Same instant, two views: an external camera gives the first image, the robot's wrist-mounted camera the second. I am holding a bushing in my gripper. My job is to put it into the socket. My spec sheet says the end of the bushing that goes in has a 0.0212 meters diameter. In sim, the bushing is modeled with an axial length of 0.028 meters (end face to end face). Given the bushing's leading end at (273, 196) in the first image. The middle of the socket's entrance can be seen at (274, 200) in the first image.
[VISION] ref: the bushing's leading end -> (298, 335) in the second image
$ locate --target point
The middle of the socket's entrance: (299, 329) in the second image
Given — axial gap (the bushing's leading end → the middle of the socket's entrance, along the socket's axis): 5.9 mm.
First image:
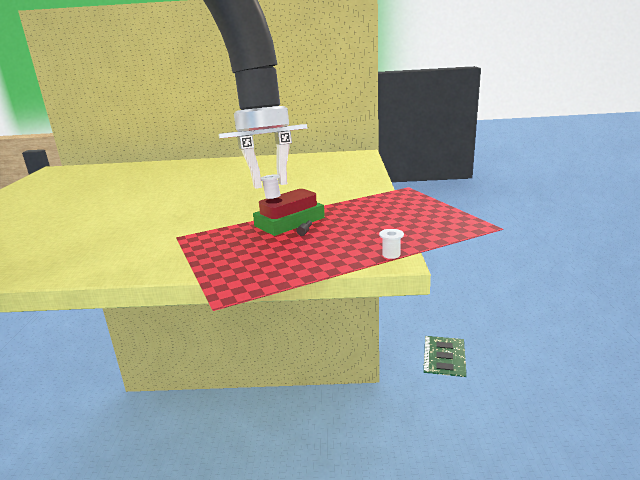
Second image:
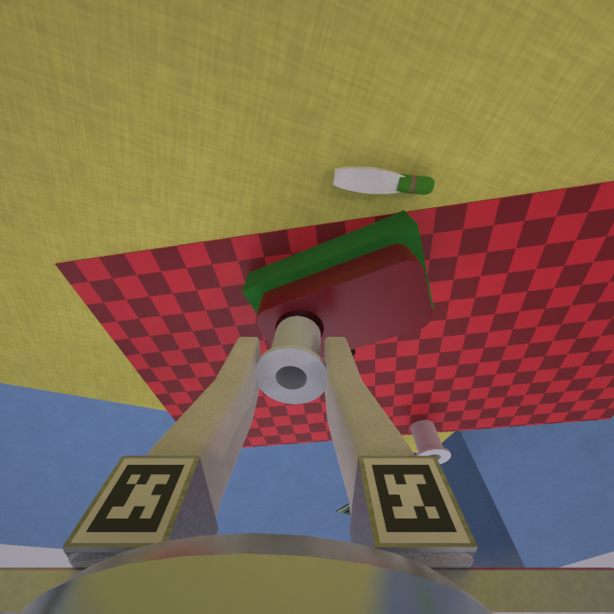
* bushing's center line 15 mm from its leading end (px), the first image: (271, 186)
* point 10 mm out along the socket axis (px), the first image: (273, 194)
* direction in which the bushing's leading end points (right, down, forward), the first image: [0.15, 0.93, 0.32]
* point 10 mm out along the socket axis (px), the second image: (299, 343)
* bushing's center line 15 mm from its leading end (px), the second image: (294, 355)
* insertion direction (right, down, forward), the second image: [0.00, -0.58, 0.81]
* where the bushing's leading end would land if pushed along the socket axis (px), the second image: (298, 327)
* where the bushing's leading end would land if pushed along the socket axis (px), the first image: (273, 200)

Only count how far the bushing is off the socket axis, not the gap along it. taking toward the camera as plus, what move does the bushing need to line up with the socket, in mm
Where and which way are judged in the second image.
-1.4 mm

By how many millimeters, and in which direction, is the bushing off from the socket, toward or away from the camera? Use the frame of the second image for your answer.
1.4 mm toward the camera

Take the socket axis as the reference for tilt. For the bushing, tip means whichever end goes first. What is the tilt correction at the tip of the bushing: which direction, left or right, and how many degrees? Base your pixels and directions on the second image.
Left, 4.1°

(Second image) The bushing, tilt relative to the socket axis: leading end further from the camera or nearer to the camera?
further
